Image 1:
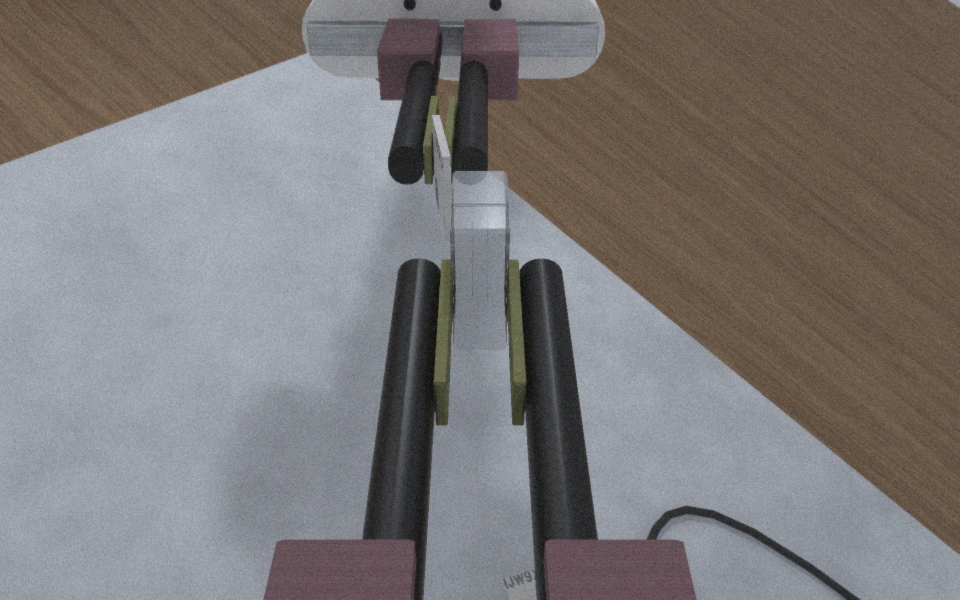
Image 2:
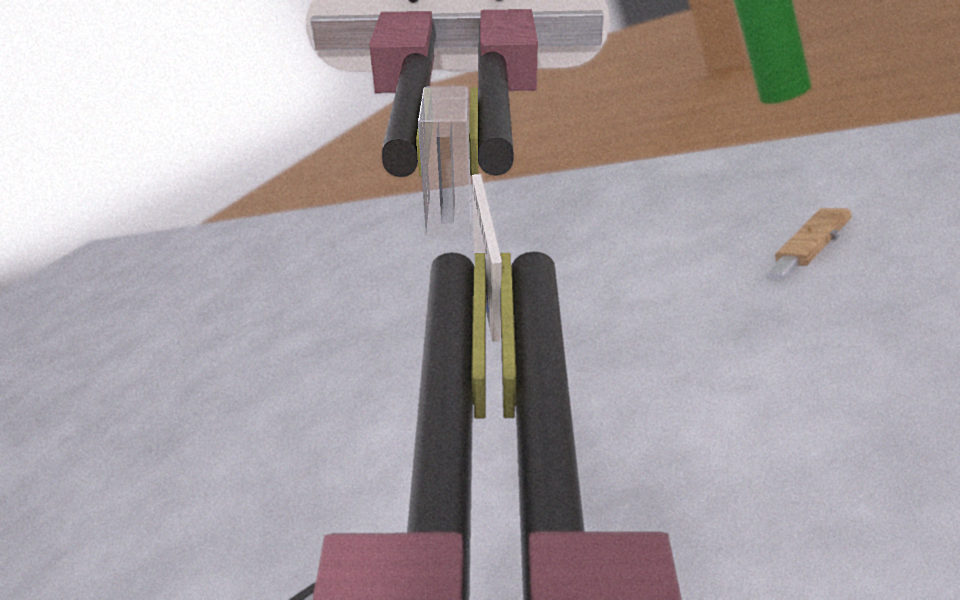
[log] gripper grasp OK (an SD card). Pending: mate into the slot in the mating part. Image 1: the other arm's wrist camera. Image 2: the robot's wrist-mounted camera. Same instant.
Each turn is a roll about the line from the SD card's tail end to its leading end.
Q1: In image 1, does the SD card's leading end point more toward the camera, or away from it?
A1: toward
